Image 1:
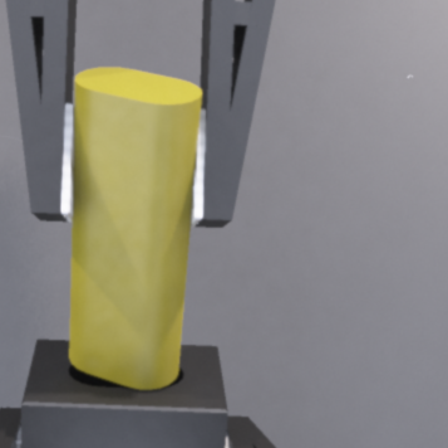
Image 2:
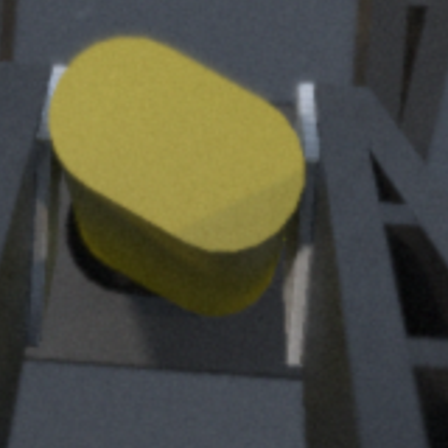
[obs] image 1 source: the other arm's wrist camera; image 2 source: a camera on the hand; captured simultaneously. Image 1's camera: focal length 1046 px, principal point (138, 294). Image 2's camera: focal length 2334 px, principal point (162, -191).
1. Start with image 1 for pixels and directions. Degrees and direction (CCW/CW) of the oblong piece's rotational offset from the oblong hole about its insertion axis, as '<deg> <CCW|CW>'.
26 CW
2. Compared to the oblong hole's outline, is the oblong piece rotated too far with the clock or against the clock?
with
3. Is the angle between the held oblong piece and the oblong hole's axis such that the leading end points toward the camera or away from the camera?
away
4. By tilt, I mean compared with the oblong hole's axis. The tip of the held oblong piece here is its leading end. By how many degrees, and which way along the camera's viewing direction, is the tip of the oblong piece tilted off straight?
9° away from the camera
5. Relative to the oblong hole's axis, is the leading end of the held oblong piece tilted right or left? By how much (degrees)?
left, 1°
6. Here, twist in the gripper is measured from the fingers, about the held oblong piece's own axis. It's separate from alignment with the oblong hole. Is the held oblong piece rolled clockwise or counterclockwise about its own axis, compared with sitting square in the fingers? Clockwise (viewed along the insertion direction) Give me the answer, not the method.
clockwise
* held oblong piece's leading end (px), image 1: (123, 362)
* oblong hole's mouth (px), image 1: (126, 372)
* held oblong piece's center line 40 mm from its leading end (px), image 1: (135, 132)
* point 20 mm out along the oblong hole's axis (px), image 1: (130, 257)
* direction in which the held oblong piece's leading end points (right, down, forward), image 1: [-0.05, 0.86, 0.51]
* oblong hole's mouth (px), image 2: (171, 231)
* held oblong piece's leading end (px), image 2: (177, 230)
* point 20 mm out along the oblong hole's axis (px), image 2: (170, 238)
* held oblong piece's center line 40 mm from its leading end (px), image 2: (176, 158)
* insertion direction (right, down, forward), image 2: [0.01, 0.15, 0.99]
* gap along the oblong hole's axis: 2 mm
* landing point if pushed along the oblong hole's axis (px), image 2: (177, 230)
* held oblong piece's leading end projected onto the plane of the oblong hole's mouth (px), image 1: (123, 372)
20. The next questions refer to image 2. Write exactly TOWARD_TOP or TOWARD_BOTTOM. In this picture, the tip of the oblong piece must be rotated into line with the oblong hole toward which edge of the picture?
TOWARD_TOP
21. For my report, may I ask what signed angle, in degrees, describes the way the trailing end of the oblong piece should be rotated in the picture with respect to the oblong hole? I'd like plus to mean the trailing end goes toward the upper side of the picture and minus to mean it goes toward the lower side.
-9°
